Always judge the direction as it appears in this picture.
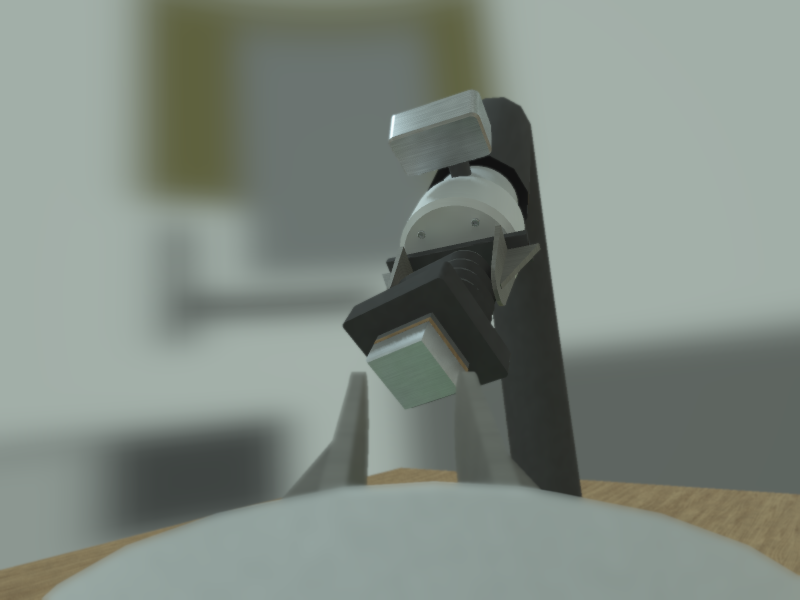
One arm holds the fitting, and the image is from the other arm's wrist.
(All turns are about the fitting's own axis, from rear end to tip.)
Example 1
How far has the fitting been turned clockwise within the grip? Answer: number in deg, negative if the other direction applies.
-16
